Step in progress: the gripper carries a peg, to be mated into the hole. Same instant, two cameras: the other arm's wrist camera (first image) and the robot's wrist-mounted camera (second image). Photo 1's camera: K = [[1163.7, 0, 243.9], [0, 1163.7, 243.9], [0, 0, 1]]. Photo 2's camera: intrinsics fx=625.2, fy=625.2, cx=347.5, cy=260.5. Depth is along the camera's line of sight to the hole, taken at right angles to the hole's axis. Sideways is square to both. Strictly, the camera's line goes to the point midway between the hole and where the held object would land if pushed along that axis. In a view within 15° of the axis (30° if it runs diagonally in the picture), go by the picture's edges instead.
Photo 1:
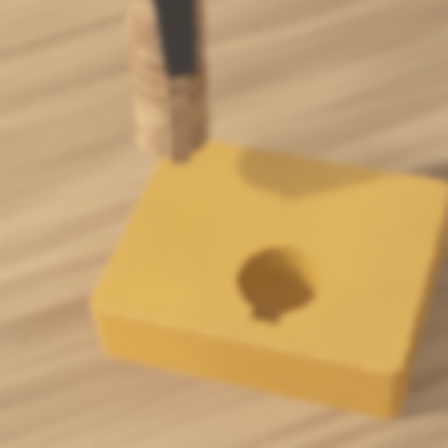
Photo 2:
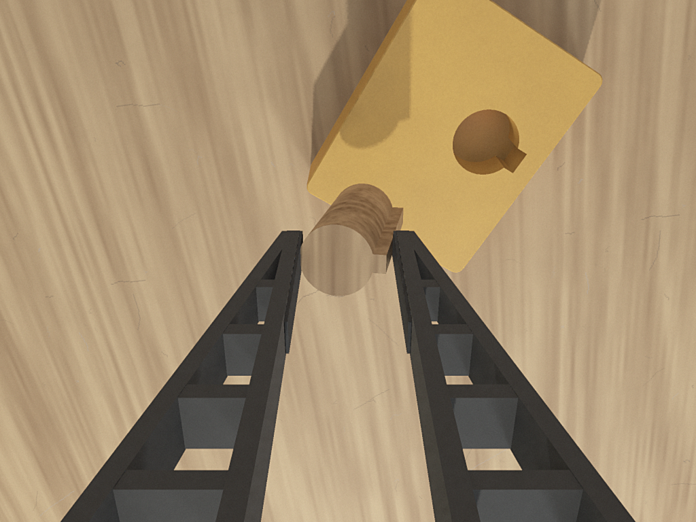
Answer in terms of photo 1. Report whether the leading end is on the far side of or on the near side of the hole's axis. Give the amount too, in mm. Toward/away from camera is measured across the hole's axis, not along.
32 mm to the far side
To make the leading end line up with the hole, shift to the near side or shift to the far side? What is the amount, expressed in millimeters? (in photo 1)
32 mm to the near side
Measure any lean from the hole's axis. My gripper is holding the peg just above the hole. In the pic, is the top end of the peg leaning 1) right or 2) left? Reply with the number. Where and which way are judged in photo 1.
1
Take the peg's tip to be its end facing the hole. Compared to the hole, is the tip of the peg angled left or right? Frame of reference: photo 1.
Left.
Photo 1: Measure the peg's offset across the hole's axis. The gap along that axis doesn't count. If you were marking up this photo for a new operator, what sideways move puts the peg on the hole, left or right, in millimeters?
Right, 19 mm
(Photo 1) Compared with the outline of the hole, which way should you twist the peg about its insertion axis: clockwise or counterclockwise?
Twist it clockwise.
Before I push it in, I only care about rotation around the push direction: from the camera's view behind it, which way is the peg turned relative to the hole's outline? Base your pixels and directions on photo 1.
Counterclockwise
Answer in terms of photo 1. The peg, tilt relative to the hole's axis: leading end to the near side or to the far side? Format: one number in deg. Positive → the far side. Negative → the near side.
-11
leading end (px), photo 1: (173, 137)
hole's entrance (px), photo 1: (279, 279)
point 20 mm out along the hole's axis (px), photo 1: (274, 218)
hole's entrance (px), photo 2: (485, 142)
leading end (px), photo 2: (363, 213)
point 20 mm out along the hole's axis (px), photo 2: (501, 164)
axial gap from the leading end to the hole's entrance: 15 mm
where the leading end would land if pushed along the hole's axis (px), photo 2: (362, 194)
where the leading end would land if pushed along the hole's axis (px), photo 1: (180, 182)
